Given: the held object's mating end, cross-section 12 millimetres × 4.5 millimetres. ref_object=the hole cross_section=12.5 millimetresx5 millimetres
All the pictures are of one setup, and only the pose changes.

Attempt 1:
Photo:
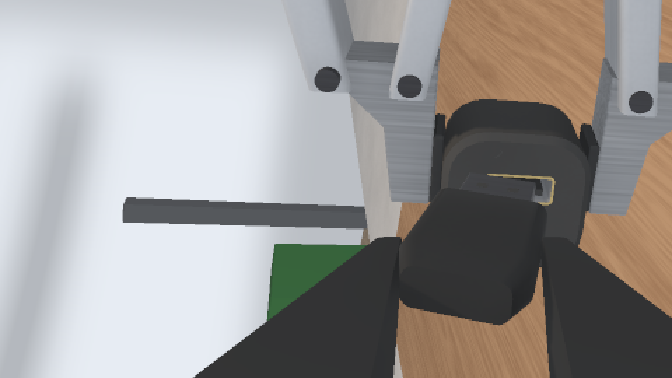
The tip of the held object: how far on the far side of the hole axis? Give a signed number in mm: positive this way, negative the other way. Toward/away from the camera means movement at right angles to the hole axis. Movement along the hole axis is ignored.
-4.3

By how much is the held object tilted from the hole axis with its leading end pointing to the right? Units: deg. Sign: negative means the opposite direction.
11

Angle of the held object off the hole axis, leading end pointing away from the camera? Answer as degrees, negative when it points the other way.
12
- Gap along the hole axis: 6.3 mm

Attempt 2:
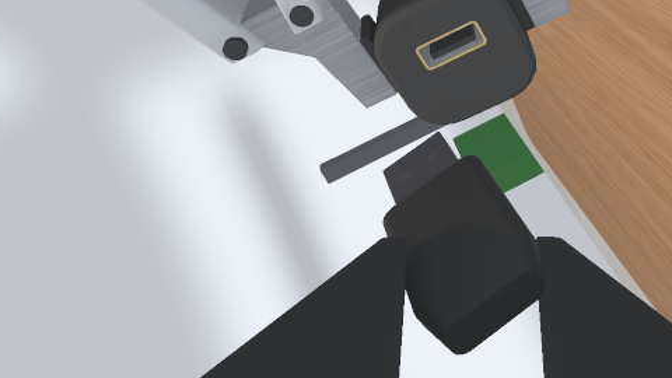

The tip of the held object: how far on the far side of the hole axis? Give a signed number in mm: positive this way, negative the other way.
11.4

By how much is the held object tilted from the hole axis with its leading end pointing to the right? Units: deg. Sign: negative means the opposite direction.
-15

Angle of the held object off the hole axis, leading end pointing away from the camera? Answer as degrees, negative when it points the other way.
7
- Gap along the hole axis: 19.6 mm

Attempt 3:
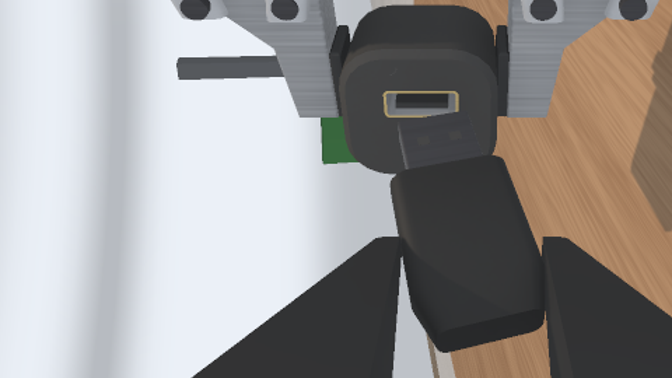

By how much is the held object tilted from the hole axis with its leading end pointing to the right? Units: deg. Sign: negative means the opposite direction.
-15

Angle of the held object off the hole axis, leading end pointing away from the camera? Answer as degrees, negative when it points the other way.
-4
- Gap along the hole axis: 5.5 mm

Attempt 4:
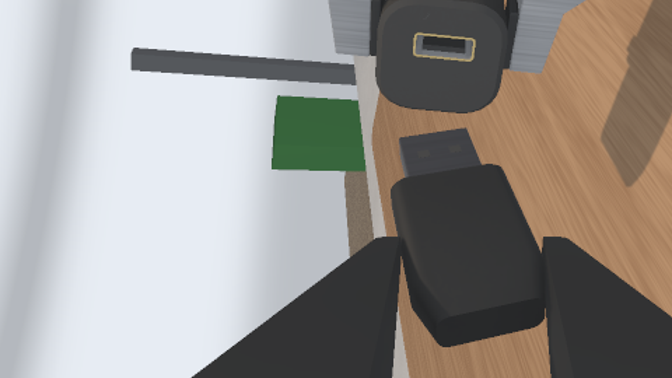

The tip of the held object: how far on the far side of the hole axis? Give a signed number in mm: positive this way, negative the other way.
1.5

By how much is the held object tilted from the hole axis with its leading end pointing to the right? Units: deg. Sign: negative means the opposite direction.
-14

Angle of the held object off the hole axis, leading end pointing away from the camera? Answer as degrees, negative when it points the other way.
3
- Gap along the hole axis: 31.4 mm

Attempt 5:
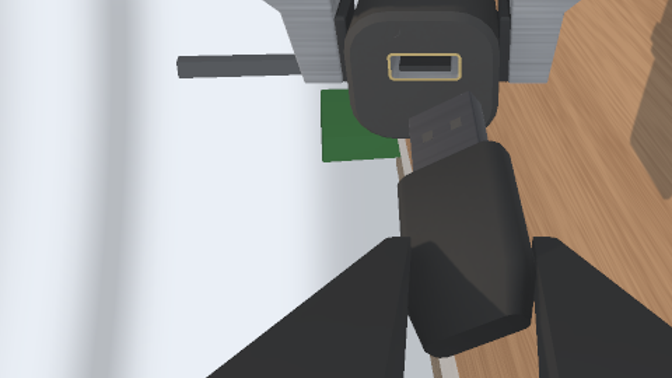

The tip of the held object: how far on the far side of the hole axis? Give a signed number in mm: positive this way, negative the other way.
1.6

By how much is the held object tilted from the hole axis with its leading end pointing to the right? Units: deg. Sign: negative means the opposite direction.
-9

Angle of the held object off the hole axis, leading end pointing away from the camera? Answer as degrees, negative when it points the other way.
-11
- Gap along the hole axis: 10.6 mm

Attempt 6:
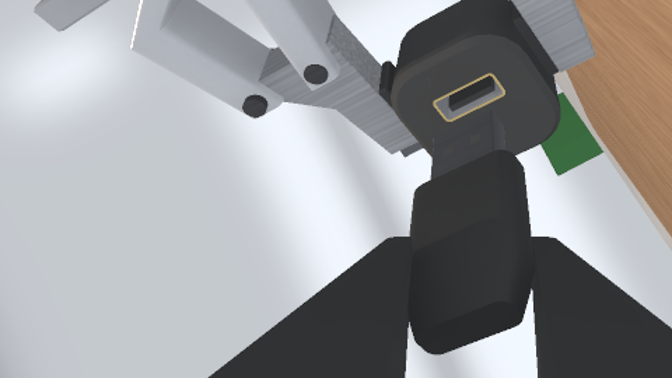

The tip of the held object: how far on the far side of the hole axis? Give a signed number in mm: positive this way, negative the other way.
-0.1

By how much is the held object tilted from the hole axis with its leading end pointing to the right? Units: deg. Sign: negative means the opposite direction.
0

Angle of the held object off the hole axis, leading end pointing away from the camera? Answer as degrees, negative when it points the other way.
0
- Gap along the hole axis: 10.1 mm

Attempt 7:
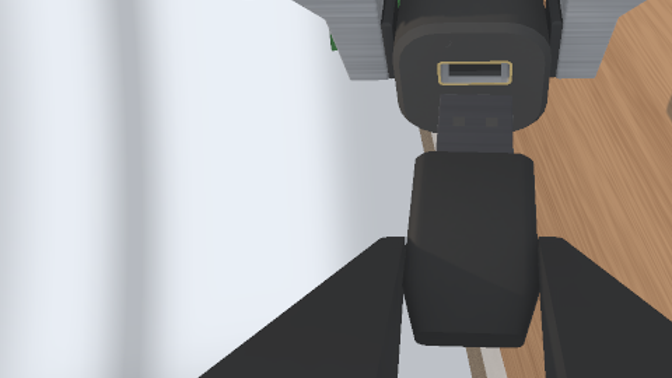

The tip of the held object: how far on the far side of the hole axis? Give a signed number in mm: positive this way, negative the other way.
-1.6

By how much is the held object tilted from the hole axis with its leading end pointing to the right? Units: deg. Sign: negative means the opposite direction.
2

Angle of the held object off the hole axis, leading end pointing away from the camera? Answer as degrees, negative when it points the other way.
-5
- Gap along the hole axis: 8.4 mm

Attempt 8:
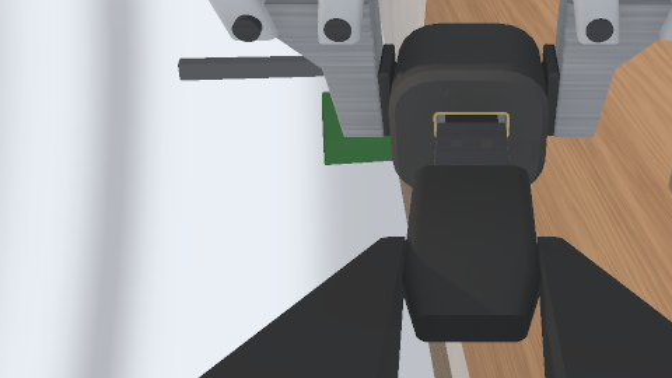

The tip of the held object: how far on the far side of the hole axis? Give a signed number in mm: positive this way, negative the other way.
0.0

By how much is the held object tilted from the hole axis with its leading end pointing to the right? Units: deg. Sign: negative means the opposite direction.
0

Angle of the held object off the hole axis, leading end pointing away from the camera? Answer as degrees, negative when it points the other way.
0
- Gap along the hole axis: 1.8 mm
